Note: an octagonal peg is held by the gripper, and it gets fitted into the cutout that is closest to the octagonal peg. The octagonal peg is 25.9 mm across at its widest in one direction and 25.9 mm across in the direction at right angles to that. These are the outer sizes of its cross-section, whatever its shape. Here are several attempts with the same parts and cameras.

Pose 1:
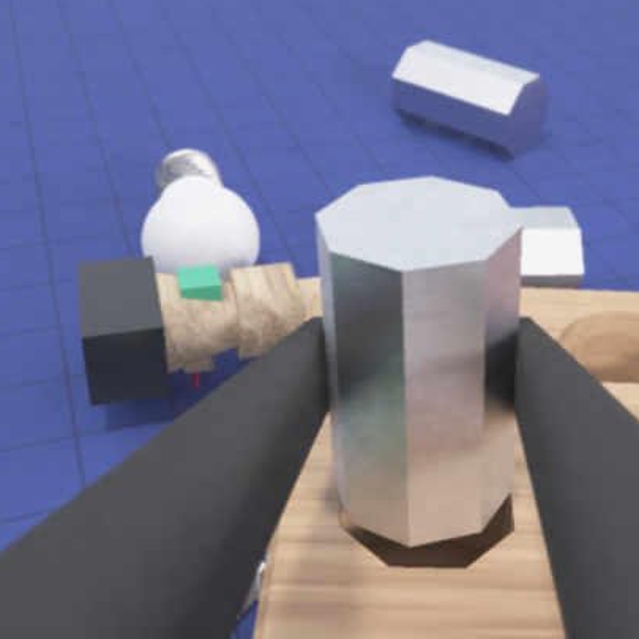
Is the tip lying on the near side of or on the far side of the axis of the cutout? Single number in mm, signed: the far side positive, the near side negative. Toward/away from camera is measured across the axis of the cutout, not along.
+2
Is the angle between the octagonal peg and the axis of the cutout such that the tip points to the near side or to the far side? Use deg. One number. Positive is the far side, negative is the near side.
-2
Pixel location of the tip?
x=422, y=480

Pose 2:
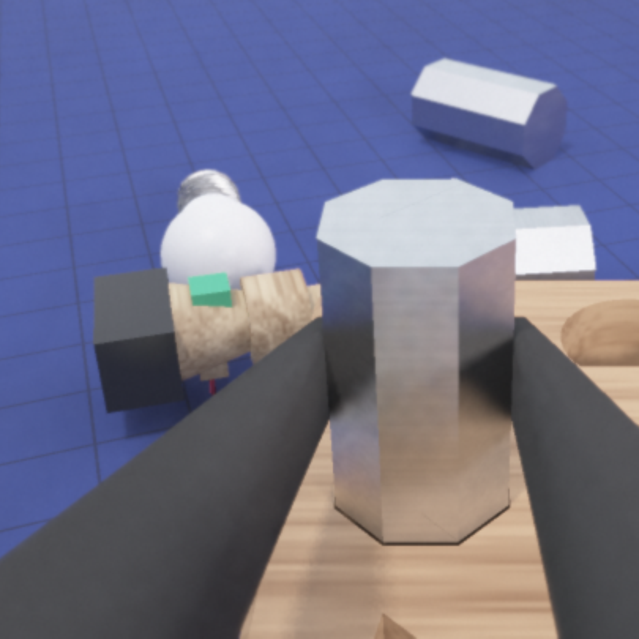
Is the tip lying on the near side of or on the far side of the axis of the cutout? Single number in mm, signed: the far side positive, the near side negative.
0
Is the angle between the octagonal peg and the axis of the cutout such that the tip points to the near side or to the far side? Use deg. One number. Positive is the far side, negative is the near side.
0
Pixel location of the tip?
x=422, y=481

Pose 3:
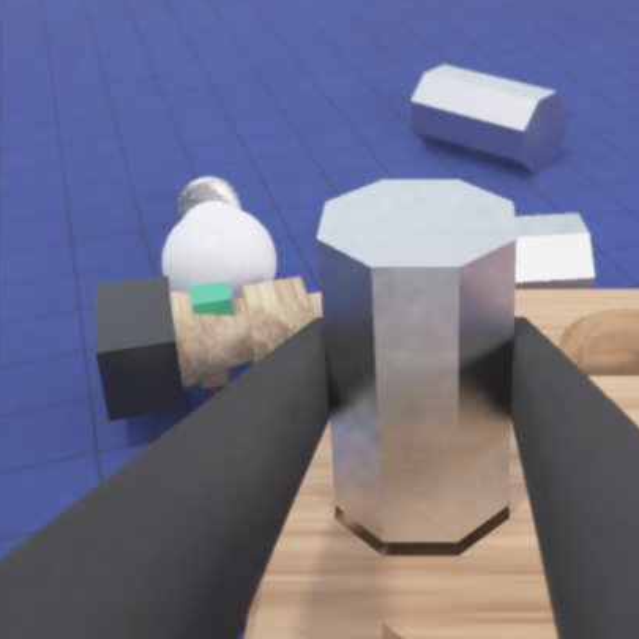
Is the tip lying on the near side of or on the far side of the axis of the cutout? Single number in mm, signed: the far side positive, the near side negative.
0
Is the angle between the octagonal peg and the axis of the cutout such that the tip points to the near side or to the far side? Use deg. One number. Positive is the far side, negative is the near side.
0
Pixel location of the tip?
x=422, y=480

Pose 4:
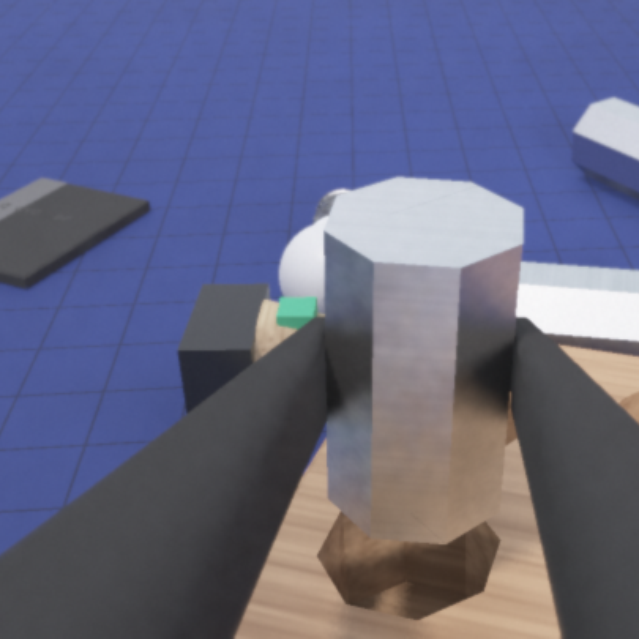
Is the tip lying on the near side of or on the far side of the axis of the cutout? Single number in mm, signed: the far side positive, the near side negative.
+4
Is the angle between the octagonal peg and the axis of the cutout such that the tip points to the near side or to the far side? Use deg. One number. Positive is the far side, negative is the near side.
0
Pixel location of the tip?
x=416, y=481

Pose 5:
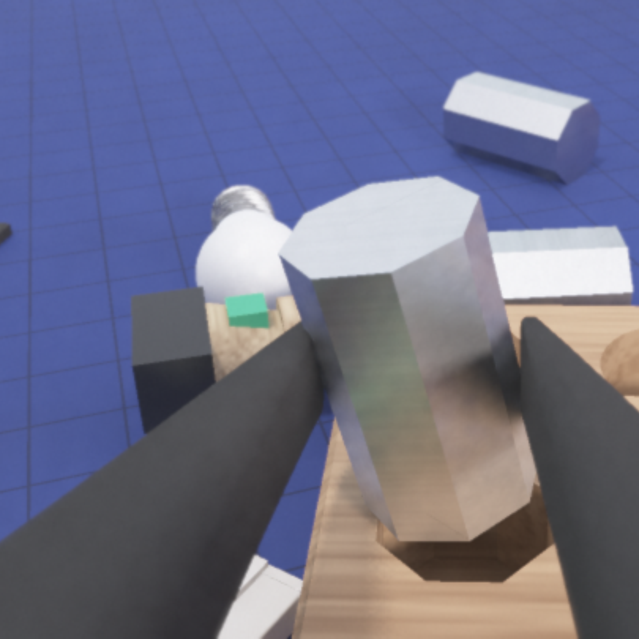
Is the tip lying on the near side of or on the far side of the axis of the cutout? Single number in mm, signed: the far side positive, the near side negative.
+4
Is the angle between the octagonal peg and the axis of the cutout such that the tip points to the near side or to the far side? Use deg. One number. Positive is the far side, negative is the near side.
0
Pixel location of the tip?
x=452, y=478

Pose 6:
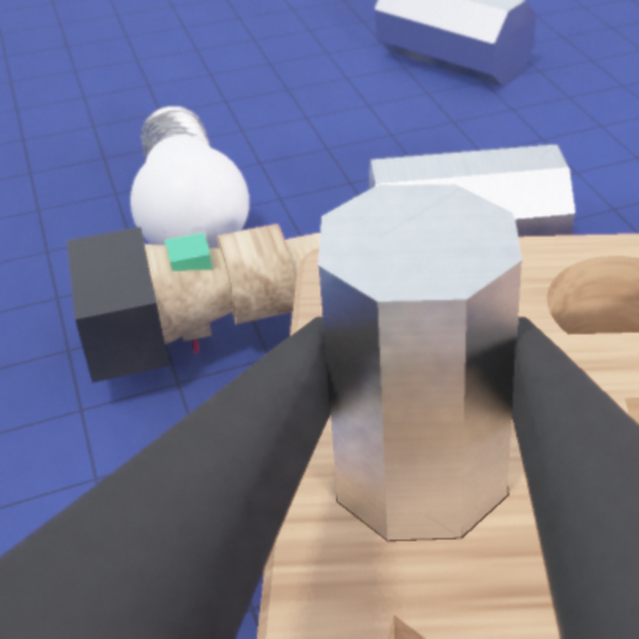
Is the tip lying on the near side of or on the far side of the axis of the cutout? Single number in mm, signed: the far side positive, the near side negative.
0
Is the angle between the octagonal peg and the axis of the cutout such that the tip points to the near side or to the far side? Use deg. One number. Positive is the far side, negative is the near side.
0
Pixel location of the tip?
x=421, y=471

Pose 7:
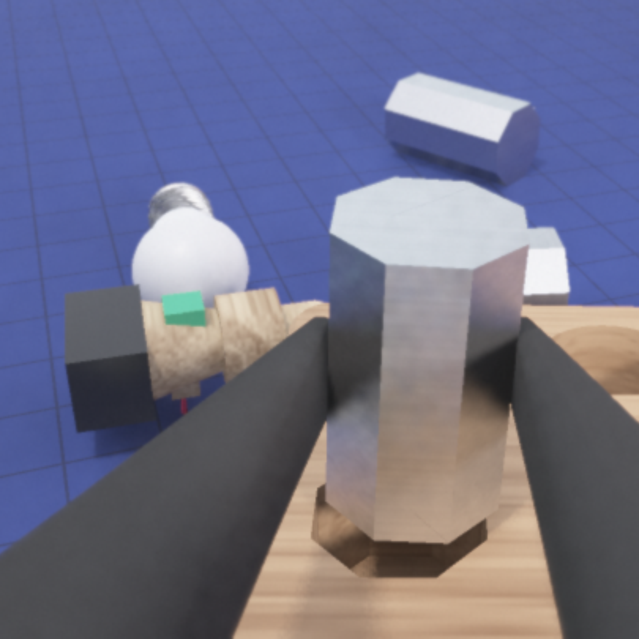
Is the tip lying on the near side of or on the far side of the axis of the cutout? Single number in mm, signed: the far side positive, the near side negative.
+2
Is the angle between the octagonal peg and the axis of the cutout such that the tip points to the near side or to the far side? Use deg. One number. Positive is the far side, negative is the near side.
0
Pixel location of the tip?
x=413, y=481

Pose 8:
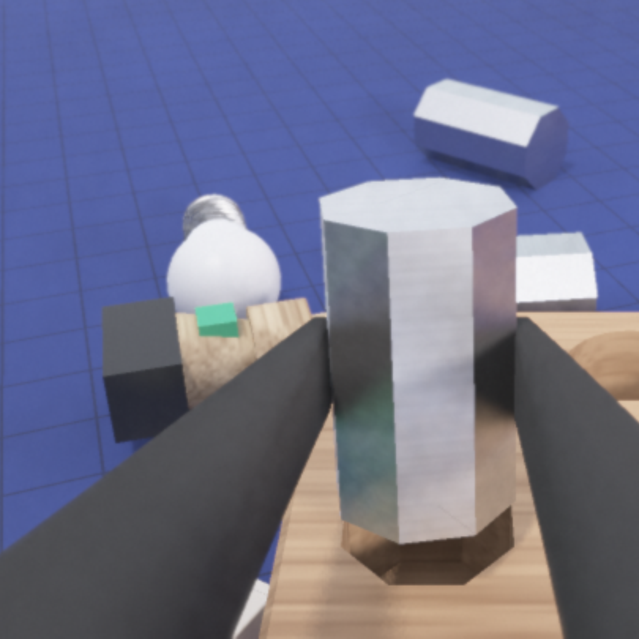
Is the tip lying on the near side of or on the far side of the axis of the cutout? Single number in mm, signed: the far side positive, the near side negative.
-2
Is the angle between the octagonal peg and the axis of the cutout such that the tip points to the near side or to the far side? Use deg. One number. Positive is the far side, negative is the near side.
-10
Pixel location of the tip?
x=424, y=490
